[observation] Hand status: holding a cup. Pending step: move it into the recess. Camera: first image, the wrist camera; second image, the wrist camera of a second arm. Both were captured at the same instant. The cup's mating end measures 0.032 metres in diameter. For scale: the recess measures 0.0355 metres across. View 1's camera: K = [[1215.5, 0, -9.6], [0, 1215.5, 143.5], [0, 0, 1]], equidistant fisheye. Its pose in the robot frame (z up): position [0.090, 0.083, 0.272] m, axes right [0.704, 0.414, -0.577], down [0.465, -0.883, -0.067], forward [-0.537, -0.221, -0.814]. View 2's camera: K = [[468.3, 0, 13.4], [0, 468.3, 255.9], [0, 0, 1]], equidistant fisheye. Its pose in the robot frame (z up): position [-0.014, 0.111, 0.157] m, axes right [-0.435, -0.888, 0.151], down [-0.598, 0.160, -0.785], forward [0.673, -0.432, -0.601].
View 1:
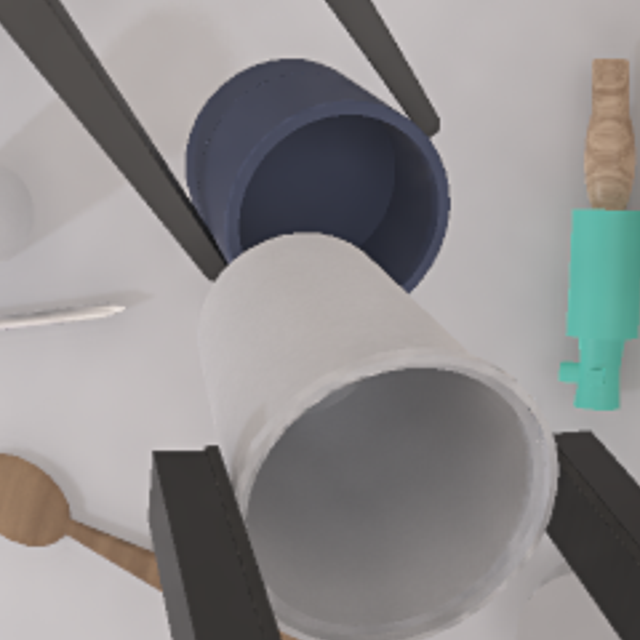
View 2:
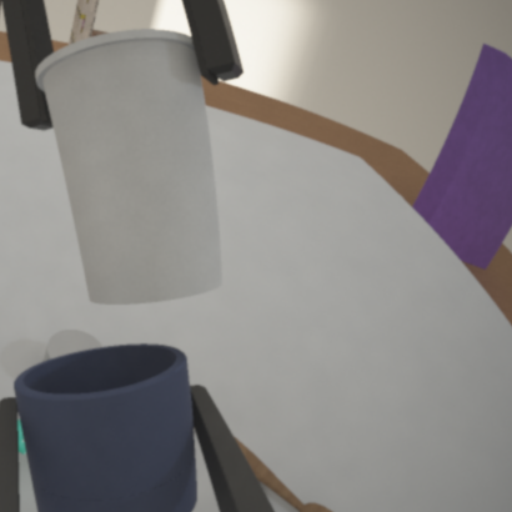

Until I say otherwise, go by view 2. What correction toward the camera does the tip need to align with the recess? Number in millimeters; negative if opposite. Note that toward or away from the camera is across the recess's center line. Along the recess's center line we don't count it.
+7

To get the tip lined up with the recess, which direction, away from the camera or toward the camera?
toward

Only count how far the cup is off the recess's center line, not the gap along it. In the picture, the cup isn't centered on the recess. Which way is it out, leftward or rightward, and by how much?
Rightward, 16 mm

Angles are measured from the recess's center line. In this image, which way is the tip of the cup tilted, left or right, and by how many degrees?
Left, 2.0 degrees

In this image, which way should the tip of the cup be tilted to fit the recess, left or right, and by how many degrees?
Right, 2.0 degrees

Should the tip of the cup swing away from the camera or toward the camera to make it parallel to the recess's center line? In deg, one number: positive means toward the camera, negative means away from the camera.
+1.1

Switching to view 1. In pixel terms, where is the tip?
(296, 328)

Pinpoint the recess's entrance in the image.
(341, 218)

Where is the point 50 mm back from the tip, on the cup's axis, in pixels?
(386, 491)

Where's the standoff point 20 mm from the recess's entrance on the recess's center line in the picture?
(380, 259)

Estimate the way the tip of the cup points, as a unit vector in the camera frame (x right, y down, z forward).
[0.01, -0.26, 0.97]

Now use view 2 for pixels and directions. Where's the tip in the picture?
(155, 290)

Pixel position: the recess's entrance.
(99, 367)

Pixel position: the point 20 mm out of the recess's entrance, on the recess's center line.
(85, 281)

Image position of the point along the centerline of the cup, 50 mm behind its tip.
(123, 84)

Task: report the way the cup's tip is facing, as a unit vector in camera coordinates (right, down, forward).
[0.15, 0.99, 0.03]

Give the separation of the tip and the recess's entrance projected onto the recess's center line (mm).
14 mm

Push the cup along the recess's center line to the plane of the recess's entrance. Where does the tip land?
(163, 349)

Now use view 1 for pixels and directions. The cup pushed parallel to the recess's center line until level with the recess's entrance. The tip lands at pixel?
(274, 294)

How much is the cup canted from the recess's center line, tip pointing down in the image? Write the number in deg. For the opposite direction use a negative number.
+0.1
